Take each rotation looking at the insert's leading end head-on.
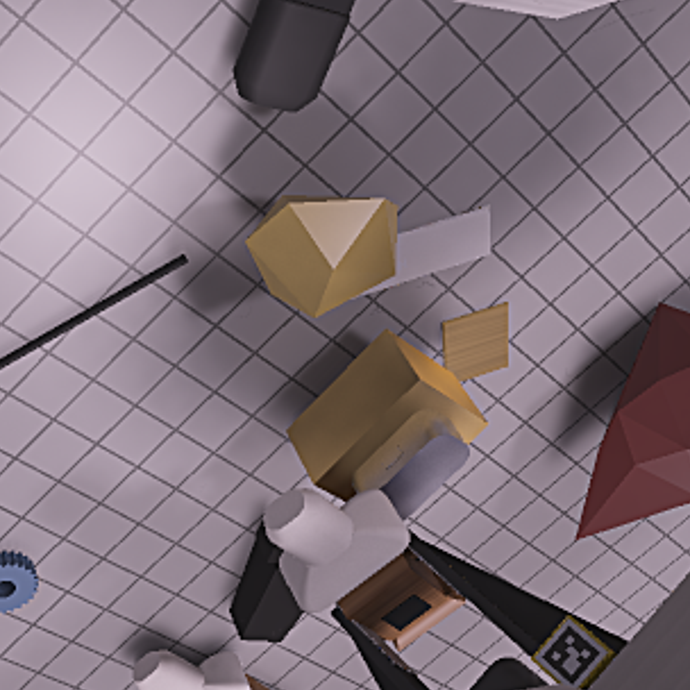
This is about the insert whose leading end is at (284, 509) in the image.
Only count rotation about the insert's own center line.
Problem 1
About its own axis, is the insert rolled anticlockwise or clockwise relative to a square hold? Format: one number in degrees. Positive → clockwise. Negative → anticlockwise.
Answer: 14
